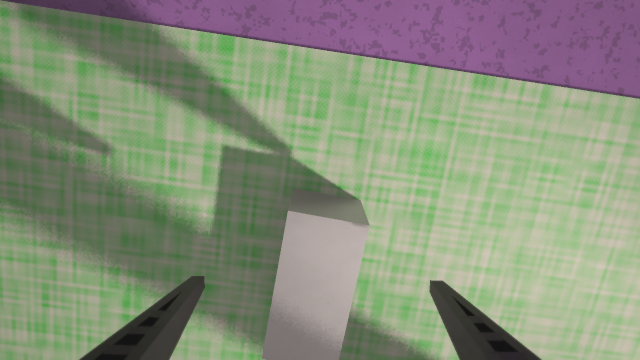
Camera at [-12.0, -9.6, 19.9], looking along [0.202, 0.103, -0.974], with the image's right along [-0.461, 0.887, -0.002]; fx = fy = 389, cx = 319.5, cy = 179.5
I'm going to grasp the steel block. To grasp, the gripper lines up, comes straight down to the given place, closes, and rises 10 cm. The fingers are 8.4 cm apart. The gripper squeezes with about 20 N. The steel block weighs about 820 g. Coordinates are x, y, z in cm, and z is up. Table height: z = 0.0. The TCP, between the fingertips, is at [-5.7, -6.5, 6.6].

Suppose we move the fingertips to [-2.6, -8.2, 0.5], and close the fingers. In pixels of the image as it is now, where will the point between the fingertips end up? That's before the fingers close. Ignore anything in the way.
[263, 261]

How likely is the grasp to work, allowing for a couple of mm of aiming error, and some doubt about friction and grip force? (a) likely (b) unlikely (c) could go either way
b

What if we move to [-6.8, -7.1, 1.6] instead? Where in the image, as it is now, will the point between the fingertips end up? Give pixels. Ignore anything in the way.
[317, 209]

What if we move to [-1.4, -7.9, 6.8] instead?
[235, 358]

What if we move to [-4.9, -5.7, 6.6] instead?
[326, 308]
